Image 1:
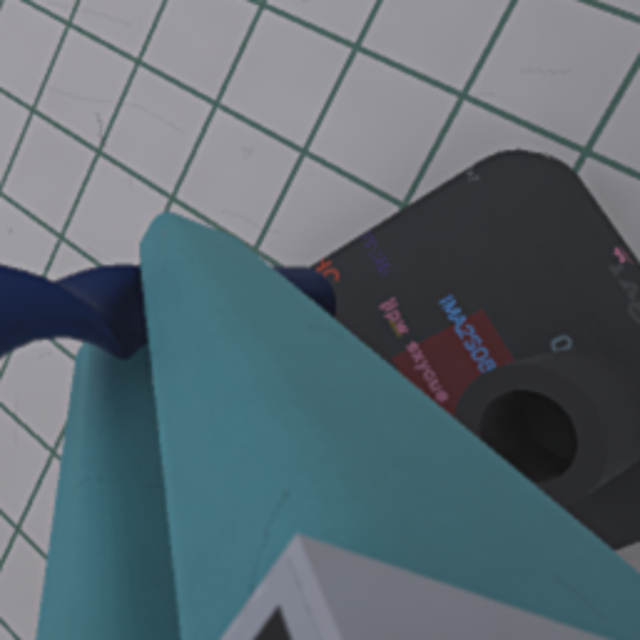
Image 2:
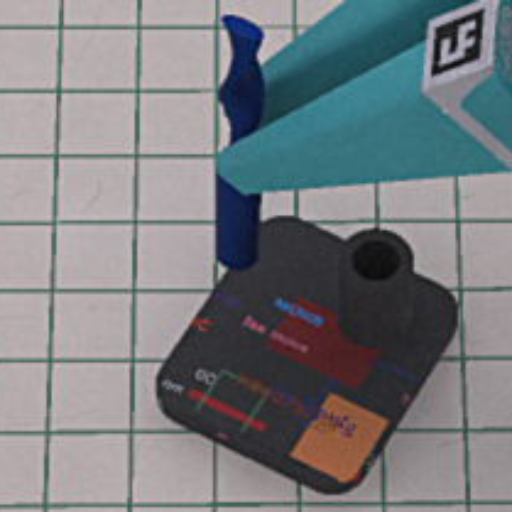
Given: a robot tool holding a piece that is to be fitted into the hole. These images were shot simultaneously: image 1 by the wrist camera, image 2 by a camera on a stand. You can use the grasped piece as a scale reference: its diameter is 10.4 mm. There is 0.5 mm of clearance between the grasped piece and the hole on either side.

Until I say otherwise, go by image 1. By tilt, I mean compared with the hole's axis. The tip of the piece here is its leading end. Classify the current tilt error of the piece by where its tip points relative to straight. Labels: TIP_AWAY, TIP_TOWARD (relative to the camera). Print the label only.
TIP_AWAY

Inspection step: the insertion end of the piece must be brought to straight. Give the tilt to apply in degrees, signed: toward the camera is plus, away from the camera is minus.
4°
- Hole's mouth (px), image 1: x=527, y=436
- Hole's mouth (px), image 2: x=375, y=260
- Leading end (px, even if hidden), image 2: x=237, y=255

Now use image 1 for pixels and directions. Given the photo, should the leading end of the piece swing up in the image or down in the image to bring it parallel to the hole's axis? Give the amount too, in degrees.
Up, 1 degree
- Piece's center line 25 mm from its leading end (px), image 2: x=238, y=187

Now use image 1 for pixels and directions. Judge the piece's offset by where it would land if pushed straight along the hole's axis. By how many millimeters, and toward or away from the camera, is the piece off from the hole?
22.5 mm away from the camera.
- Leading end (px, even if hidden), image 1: x=303, y=302
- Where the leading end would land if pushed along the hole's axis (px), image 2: x=237, y=262
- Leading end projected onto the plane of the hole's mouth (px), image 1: x=312, y=301
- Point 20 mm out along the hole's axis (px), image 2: x=377, y=210
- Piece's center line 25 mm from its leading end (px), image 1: x=222, y=307
